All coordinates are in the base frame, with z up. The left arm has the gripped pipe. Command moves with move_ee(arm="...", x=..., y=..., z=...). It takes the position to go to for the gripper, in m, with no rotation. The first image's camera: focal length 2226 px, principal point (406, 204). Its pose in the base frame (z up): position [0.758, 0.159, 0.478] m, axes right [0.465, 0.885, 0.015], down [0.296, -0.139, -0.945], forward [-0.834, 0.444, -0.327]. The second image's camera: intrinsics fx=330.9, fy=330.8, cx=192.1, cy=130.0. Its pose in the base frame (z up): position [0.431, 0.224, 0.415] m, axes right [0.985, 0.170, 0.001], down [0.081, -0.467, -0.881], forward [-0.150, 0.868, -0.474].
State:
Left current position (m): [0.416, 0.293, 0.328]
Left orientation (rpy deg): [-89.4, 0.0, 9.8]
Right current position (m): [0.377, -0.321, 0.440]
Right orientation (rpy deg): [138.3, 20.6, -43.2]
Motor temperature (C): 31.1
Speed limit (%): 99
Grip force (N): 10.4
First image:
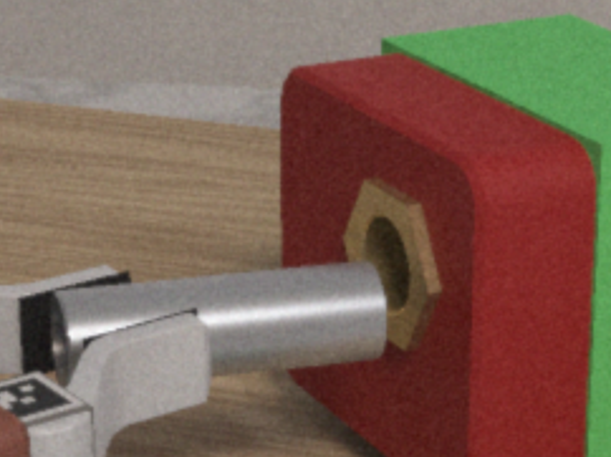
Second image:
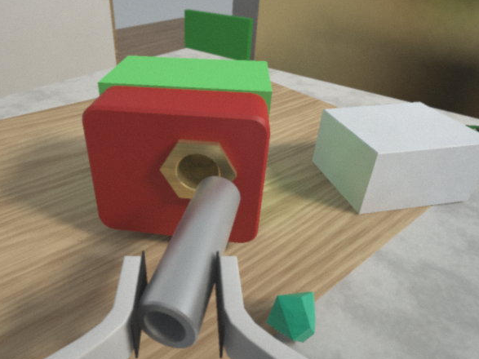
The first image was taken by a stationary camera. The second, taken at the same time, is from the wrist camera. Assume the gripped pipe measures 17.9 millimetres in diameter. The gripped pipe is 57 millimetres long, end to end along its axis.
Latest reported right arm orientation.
[138.3, 20.6, -43.2]

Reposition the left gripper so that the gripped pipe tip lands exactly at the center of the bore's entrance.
move_ee(arm="left", x=0.406, y=0.301, z=0.332)
